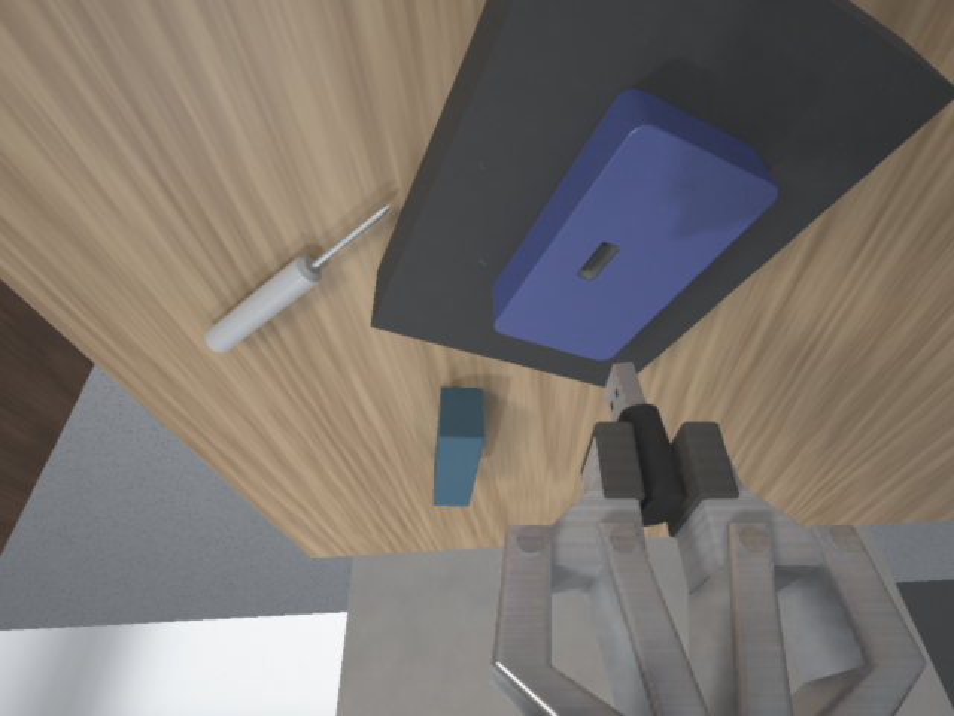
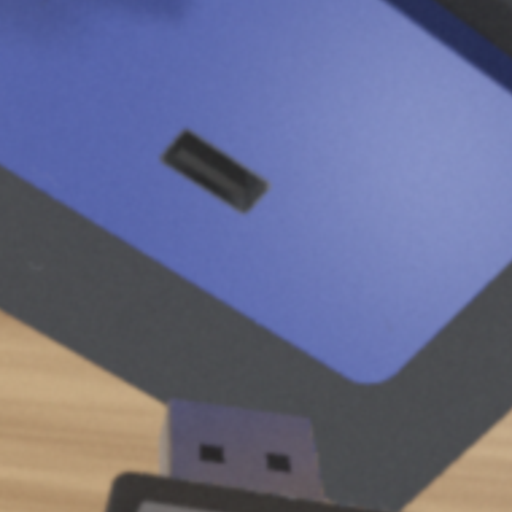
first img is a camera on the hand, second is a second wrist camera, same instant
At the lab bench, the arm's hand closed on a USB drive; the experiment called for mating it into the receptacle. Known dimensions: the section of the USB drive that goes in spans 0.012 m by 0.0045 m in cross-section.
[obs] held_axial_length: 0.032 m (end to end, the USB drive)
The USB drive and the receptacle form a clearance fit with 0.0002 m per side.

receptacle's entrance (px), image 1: (597, 261)
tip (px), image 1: (617, 377)
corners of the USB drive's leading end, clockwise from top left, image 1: (612, 363), (632, 361), (621, 390), (603, 392)
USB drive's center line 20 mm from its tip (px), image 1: (642, 457)
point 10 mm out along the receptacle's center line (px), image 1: (603, 288)
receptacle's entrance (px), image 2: (215, 172)
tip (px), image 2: (234, 428)
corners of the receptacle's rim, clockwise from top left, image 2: (185, 129), (270, 185), (244, 213), (159, 159)
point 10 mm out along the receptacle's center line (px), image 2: (216, 224)
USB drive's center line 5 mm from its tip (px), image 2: (238, 475)
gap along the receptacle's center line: 36.6 mm
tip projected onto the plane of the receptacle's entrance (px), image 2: (227, 180)
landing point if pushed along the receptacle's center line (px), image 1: (593, 266)

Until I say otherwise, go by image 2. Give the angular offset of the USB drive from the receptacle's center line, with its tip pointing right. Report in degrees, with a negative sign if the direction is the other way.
-3

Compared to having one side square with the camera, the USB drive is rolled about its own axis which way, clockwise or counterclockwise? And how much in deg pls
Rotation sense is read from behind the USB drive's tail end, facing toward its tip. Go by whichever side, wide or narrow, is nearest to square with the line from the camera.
17 degrees clockwise

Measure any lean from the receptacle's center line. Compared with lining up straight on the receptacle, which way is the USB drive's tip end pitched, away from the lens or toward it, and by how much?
Away from the lens, 5°

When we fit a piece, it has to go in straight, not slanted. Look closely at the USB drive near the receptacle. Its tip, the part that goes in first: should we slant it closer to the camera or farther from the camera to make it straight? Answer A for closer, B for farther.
A

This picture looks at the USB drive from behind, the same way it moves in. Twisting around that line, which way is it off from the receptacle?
Counterclockwise.

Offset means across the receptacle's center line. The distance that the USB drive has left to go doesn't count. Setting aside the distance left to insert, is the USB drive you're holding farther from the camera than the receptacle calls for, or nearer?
Farther

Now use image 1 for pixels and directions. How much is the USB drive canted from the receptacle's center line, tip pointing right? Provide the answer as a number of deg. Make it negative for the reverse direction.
-5
